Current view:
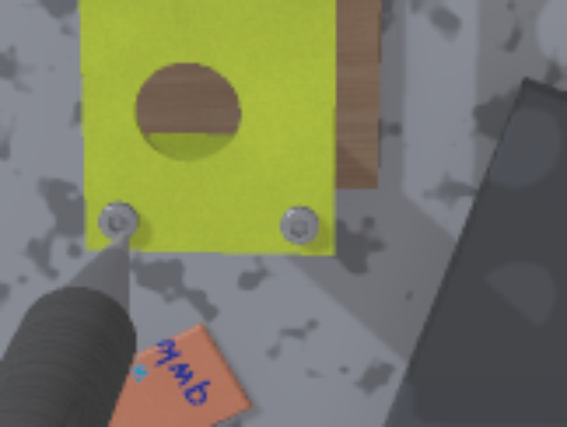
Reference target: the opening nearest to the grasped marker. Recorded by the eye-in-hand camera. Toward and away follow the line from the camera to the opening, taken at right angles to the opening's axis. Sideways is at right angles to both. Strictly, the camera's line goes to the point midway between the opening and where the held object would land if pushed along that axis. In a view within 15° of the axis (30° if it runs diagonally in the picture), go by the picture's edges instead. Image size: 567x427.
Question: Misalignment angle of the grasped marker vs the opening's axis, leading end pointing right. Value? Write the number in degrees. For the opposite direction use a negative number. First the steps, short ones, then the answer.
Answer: Leading end at (124, 237)
50 mm back along its center line: (47, 407)
If it were straight, that would be at (47, 407)
The difference has a component of 0.3 px right
At about 9.08 px/mm, that's 0.3 / 9.08 = 0.0 mm
Its back end leans asin(0.0 / 50) = 0° that way
So: 0
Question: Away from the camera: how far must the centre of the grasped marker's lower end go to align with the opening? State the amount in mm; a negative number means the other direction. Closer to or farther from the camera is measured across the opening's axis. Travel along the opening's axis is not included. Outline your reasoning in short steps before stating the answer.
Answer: Leading end at (124, 237), opening at (187, 112)
Gap along the axis ≈ 52.7 mm
Pushed straight in, it lands at (180, 113)
Its miss has a component of 3.7 px away from the camera
Scale that way ≈ 5.86 px/mm
Offset = 3.7 / 5.86 = 0.6 mm
So: -0.6
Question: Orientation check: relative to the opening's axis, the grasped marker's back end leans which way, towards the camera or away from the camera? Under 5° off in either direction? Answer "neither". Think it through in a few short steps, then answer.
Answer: Leading end at (124, 237)
50 mm back along its center line: (47, 407)
If it were straight, that would be at (47, 407)
The difference has a component of 0.2 px away from the camera
At about 8.09 px/mm, that's 0.2 / 8.09 = 0.0 mm
Its back end leans asin(0.0 / 50) = 0° that way
So: neither
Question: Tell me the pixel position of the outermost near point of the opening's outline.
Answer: (208, 66)
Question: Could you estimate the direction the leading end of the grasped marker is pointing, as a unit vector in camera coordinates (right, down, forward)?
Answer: [-0.06, -0.29, 0.96]
